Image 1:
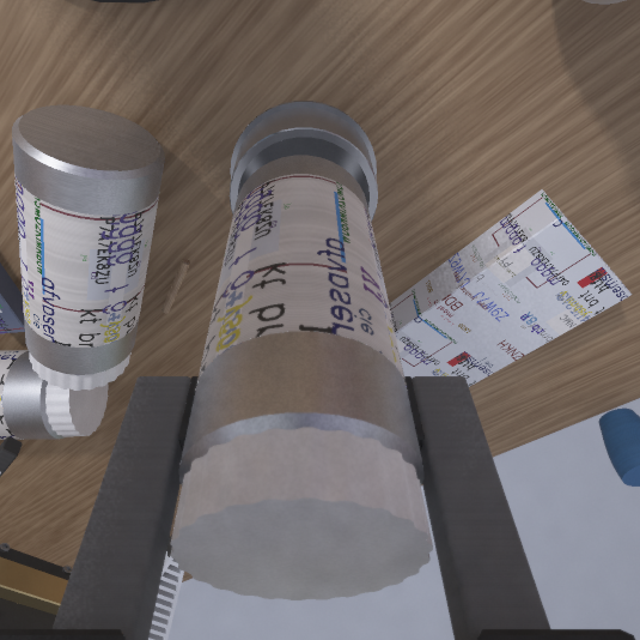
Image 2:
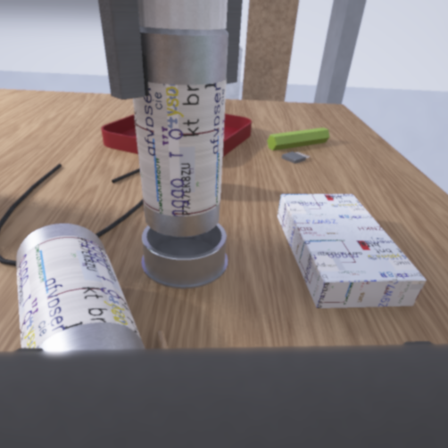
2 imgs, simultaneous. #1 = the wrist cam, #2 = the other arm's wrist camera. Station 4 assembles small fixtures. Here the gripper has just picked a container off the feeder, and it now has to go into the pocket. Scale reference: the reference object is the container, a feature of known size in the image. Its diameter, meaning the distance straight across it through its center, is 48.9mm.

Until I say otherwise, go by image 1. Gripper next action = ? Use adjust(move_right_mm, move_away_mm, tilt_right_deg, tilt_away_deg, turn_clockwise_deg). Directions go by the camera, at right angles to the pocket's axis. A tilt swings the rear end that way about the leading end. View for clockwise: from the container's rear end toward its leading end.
adjust(0.9, 0.8, 0, 0, 0)
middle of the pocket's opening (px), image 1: (303, 202)
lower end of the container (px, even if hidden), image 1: (301, 216)
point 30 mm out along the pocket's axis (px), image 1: (303, 245)
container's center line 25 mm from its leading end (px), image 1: (301, 255)
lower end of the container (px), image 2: (182, 219)
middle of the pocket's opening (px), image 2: (184, 234)
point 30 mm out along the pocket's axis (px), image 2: (183, 194)
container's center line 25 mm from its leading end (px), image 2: (181, 184)
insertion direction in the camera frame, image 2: [-0.04, 0.79, 0.61]
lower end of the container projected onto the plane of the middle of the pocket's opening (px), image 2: (182, 234)
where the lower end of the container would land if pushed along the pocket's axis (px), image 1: (301, 200)
